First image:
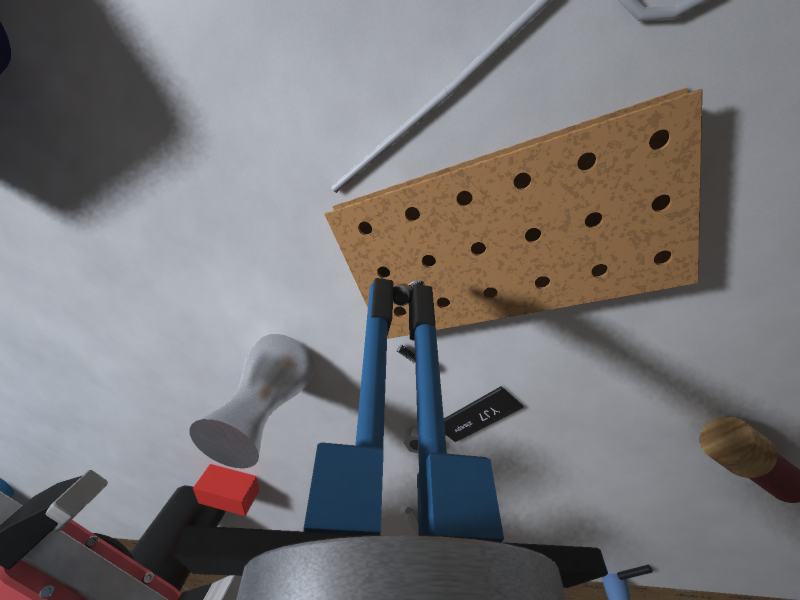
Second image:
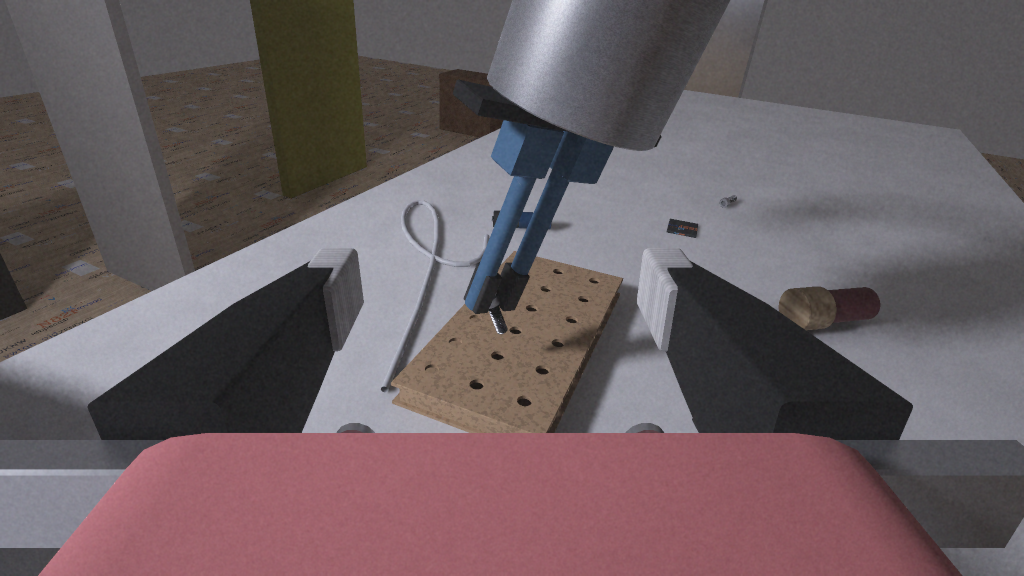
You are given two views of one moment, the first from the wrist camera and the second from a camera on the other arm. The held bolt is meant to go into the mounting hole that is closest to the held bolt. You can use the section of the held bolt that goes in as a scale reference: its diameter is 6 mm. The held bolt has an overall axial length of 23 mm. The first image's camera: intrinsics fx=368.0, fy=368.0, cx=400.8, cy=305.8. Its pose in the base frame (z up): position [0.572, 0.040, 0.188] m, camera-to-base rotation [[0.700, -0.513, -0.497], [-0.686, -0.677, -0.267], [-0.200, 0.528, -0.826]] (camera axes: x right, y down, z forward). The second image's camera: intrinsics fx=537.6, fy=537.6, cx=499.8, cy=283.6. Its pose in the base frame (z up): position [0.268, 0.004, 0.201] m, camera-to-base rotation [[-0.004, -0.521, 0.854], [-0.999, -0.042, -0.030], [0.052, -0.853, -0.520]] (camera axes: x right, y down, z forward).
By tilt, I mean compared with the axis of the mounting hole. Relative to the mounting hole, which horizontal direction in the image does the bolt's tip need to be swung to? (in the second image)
Left
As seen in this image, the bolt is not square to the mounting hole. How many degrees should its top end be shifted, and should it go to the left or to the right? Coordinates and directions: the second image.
20.7 degrees, to the right
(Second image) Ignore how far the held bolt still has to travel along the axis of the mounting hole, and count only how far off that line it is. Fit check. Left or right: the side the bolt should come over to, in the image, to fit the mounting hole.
Left
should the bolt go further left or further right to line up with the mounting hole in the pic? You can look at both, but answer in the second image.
further left
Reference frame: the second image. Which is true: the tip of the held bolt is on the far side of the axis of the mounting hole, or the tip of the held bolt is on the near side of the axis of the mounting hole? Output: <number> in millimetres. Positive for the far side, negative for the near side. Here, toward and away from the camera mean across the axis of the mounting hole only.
-4
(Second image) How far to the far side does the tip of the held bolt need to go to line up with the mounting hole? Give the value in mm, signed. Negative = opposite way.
4
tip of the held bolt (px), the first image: (419, 285)
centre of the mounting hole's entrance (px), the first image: (428, 261)
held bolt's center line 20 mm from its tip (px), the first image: (402, 294)
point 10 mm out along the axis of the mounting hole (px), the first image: (425, 270)
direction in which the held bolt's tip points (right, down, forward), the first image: [0.42, -0.25, 0.87]
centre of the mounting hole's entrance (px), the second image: (497, 355)
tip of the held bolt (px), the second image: (502, 331)
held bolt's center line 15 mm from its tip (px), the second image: (493, 308)
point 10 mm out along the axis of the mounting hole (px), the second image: (498, 340)
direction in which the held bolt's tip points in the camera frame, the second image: [0.30, 0.82, 0.49]
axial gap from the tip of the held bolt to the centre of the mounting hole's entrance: 19 mm
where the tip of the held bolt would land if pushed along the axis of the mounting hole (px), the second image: (500, 360)
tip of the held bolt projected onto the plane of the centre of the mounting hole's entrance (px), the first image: (425, 267)
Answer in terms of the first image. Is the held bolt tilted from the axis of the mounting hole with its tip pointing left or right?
right
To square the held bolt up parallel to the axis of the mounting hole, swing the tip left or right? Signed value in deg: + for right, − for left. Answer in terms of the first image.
-17.1
